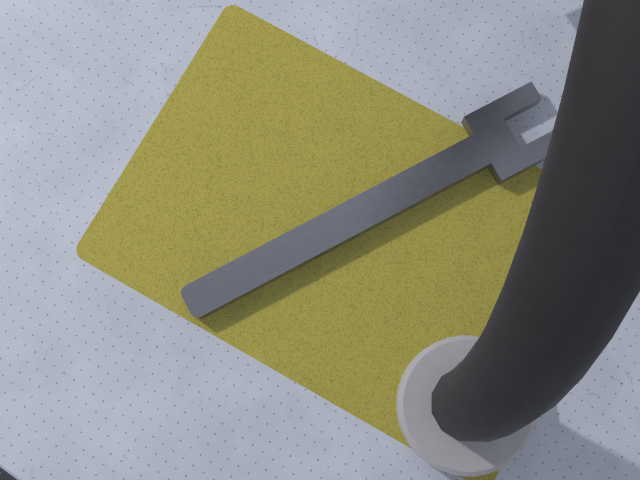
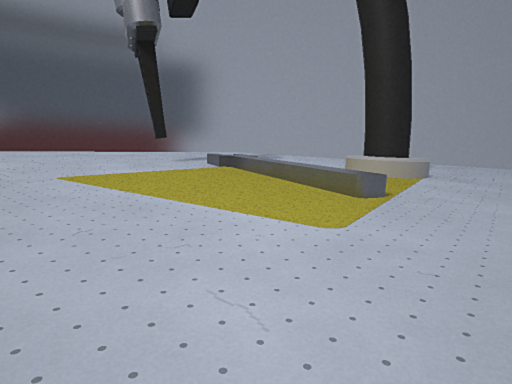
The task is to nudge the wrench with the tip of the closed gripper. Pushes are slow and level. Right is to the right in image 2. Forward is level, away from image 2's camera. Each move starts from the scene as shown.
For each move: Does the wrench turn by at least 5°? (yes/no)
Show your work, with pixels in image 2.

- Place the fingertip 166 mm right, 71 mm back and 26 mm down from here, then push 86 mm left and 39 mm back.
Center of mass: (264, 166)
Path: (284, 165) to (206, 164)
Looking along the push, its line passes 30 mm right of the center of mass.
Pushing on the right turns it counterclockwise.
Answer: yes

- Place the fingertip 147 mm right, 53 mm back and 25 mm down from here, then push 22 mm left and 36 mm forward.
Center of mass: (264, 166)
Path: (268, 162) to (251, 160)
Looking along the push, its line passes 38 mm right of the center of mass.
The fingertip meets that side 39° from head-on, so it slides along it, and the force ends up near the center of mass.
Answer: no
